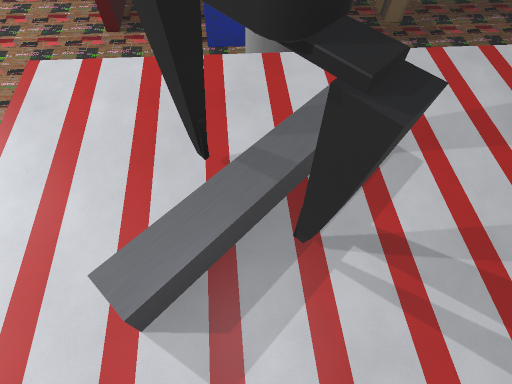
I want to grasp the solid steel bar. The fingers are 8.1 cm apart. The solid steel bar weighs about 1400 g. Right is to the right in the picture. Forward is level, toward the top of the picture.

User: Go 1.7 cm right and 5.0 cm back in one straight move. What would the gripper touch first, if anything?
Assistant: The solid steel bar
